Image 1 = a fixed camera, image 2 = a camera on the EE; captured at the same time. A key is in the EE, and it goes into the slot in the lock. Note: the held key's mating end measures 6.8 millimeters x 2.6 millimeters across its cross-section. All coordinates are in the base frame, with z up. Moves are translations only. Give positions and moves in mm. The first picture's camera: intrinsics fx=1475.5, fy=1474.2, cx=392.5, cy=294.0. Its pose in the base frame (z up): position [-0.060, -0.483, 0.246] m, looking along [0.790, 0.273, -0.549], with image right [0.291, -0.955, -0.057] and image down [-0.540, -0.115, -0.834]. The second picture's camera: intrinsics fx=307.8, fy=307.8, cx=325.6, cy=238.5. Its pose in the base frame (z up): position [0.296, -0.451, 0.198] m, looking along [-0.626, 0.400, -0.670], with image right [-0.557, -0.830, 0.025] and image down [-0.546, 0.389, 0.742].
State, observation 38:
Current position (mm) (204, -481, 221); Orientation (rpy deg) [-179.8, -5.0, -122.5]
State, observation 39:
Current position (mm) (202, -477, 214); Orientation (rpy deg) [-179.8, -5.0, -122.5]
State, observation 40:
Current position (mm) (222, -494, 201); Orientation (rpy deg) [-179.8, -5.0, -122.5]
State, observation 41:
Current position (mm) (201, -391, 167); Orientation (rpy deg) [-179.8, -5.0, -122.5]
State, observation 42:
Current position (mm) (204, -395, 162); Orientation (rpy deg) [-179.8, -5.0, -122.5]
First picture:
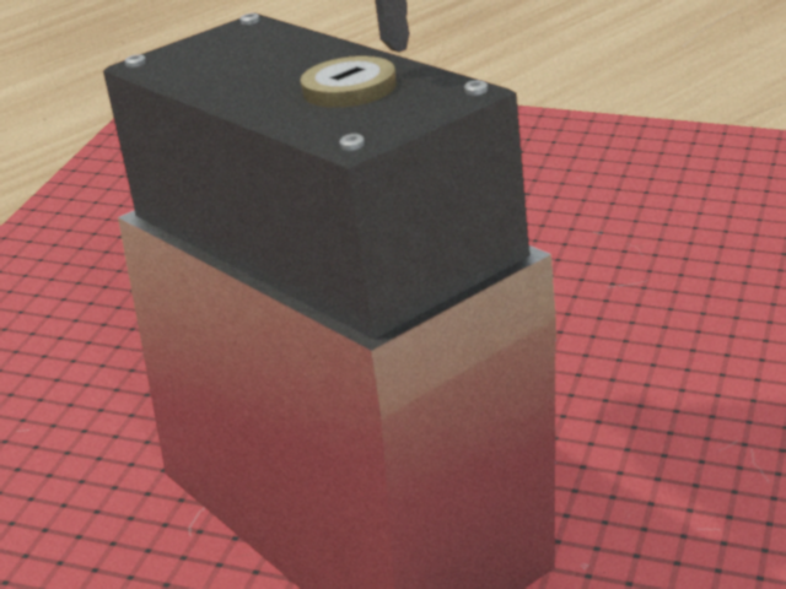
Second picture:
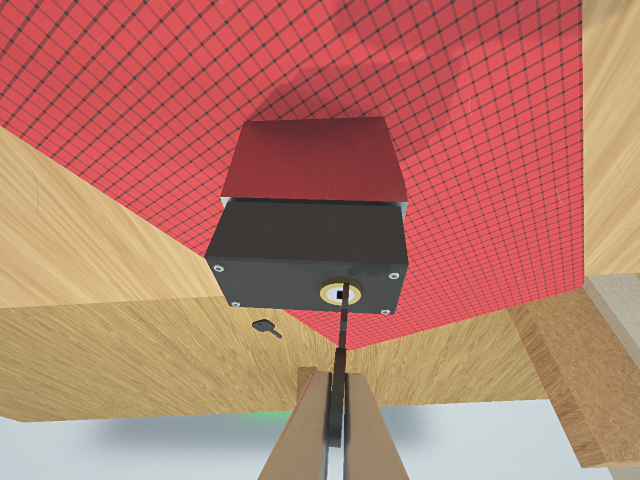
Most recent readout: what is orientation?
[-179.8, -5.0, -122.5]
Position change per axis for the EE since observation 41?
(3, -4, -5)
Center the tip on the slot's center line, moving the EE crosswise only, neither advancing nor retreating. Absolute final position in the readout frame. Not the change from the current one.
(196, -387, 162)
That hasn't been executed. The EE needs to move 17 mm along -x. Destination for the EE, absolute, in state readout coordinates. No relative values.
(187, -395, 162)
